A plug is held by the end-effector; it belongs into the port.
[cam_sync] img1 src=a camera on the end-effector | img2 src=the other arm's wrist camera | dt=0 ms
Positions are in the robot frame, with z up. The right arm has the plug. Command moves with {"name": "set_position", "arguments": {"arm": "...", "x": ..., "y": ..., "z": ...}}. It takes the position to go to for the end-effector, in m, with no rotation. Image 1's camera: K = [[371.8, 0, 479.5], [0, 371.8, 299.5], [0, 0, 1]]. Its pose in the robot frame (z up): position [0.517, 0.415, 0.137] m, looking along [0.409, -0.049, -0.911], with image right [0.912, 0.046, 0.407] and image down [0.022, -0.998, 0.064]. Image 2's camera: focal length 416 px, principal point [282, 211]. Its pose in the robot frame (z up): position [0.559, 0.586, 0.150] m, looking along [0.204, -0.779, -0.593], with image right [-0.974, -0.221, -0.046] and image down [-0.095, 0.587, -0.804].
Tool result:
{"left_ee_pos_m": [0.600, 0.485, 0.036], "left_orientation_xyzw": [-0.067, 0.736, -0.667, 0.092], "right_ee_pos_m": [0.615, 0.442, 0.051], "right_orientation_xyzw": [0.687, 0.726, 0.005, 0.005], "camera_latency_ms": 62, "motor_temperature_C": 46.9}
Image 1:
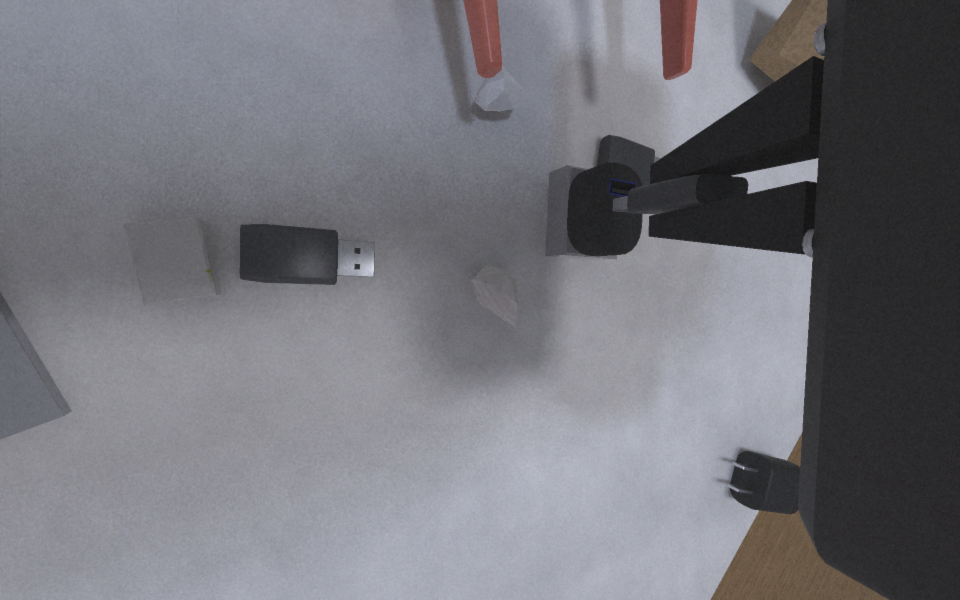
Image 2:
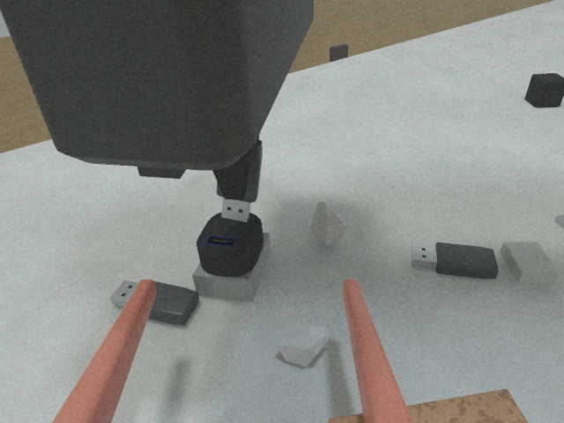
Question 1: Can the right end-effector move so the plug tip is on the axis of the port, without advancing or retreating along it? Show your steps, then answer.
Now at [0.615, 0.442, 0.051]
Move by [0.005, 0.008, 0.000]
x: 0.615 + 0.005 = 0.620
y: 0.442 + 0.008 = 0.450
z: 0.051 + 0.000 = 0.051
=> {"name": "set_position", "arguments": {"arm": "right", "x": 0.620, "y": 0.450, "z": 0.051}}
